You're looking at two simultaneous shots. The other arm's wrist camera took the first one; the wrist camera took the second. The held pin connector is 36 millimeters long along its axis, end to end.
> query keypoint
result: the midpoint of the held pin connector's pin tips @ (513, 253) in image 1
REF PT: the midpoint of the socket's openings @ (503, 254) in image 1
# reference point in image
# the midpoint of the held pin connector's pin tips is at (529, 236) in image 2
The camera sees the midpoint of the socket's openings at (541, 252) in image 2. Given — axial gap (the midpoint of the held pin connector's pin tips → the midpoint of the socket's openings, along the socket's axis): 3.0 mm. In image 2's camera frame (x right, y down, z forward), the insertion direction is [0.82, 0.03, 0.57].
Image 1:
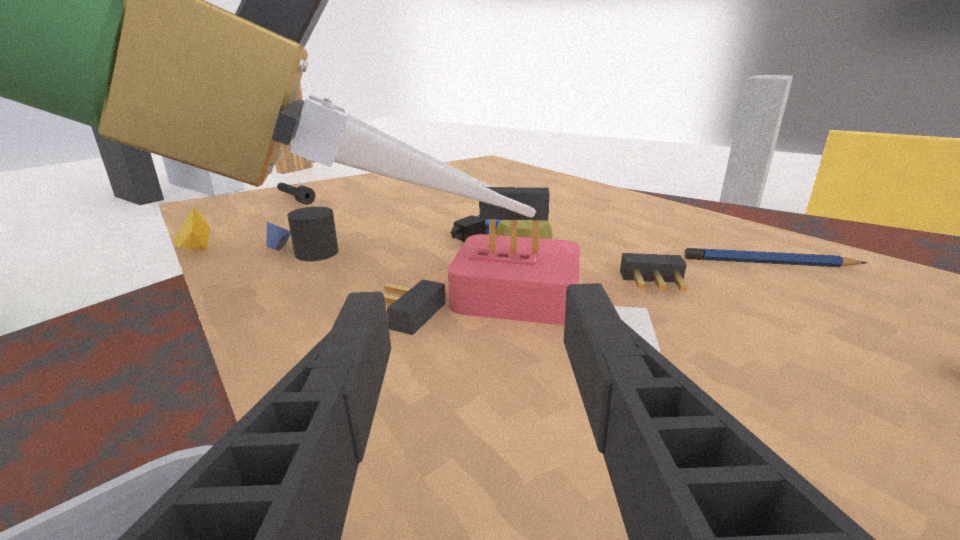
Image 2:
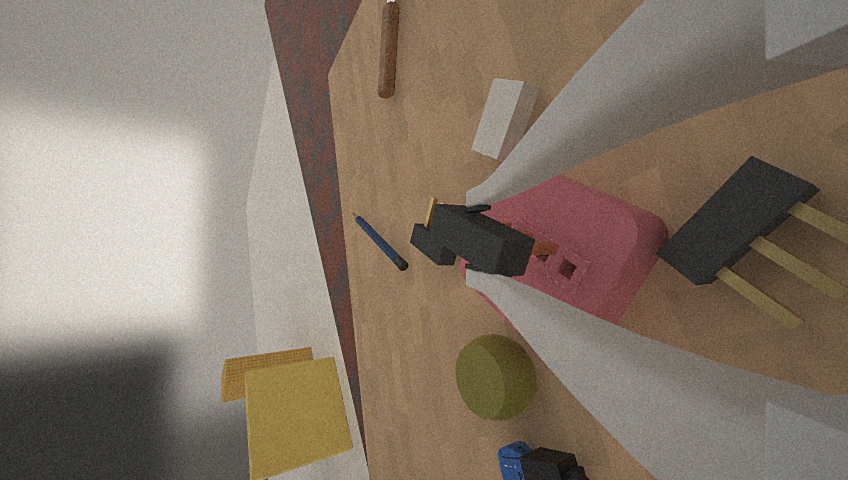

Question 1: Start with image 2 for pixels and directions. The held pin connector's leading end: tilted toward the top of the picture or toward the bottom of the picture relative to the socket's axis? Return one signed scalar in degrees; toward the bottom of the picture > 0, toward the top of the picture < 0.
-3

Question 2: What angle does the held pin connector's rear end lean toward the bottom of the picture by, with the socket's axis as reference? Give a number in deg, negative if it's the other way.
3

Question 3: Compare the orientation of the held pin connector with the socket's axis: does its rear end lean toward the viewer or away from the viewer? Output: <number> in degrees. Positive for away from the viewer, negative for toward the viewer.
0

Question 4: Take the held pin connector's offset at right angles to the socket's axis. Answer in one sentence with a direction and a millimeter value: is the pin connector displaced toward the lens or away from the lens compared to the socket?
It is displaced 4.0 mm away from the lens.

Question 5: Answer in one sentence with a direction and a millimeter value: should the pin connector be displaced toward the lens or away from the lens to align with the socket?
It should be displaced 4.0 mm toward the lens.

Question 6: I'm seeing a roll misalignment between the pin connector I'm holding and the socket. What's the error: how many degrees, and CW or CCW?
6° CCW

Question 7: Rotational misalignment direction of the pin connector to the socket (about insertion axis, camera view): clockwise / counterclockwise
counterclockwise

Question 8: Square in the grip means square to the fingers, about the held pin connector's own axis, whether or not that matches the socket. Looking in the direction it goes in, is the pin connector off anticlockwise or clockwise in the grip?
clockwise
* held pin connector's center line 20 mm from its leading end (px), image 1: (514, 218)
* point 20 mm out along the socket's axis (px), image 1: (503, 221)
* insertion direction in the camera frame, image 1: [0.00, 0.91, 0.42]
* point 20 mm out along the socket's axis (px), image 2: (507, 252)
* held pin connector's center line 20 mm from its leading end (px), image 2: (494, 236)
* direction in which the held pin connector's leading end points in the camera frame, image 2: [0.83, -0.02, 0.56]
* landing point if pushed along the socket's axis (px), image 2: (534, 236)
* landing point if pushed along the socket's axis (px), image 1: (513, 258)

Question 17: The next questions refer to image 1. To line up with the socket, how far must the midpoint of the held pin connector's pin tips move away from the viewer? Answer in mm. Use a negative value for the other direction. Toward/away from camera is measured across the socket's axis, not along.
4.8
